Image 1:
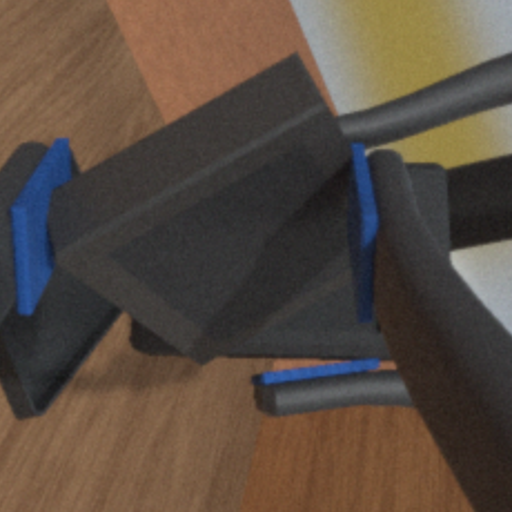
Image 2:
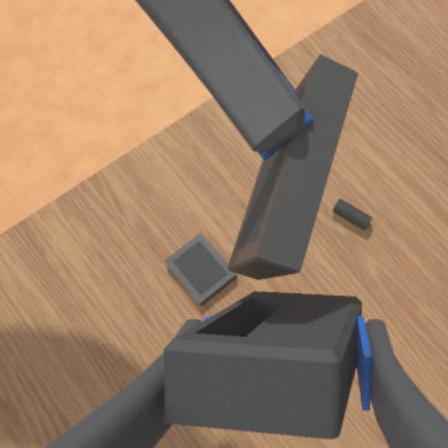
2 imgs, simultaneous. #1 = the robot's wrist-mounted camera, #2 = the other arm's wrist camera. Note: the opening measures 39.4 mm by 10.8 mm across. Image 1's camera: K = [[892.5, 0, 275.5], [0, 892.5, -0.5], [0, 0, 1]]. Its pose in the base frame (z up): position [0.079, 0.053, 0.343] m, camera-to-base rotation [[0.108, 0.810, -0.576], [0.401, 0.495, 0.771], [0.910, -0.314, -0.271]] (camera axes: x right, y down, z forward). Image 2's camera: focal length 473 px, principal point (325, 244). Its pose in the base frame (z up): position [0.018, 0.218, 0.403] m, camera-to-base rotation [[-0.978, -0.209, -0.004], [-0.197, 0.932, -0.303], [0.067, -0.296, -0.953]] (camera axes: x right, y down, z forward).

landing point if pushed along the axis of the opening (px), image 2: (257, 311)

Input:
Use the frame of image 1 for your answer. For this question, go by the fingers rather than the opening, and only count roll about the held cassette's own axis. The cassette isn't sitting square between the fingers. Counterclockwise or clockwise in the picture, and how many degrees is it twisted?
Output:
Counterclockwise, 24.9°

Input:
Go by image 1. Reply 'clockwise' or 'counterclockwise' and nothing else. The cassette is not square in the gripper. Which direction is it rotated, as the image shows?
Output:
counterclockwise
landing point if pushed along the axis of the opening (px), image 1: (293, 290)

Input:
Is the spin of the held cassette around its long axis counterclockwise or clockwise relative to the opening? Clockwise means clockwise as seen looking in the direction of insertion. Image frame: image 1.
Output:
counterclockwise

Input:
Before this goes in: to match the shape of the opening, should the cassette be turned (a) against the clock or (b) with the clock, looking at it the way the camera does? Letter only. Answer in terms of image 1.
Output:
b

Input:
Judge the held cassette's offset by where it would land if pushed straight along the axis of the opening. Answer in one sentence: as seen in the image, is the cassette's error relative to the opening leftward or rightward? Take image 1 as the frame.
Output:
Its error is leftward.
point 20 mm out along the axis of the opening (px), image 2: (250, 230)
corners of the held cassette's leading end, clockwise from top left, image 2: (229, 271), (257, 261), (295, 273), (258, 280)
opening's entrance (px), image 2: (249, 313)

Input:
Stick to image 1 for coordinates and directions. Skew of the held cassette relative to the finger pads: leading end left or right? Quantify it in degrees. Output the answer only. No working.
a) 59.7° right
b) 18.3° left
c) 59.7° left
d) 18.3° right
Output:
d
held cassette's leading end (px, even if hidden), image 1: (294, 282)

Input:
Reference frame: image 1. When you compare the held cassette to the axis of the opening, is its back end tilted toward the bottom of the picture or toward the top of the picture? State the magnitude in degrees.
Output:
12.0° up
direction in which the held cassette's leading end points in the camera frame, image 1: [0.31, 0.58, 0.75]
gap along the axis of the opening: 10 mm
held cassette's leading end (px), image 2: (257, 272)
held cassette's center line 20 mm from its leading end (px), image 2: (281, 196)

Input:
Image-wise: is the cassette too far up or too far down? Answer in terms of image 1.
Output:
Too far up

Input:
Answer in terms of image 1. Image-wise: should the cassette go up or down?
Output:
Down
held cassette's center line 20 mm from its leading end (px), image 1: (254, 237)
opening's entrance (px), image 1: (306, 298)
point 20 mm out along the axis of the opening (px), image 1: (309, 283)

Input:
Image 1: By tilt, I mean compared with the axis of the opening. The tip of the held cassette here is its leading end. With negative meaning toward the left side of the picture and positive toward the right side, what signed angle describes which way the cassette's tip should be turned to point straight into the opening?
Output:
-18.0°

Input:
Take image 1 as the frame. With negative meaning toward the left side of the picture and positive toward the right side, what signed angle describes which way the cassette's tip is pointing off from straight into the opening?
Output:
+18.0°

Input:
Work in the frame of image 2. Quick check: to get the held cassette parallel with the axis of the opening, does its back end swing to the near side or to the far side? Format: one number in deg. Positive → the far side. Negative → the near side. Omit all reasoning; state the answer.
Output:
-14.7

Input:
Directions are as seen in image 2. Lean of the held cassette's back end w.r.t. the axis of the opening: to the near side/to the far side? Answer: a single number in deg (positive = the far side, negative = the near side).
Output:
14.7
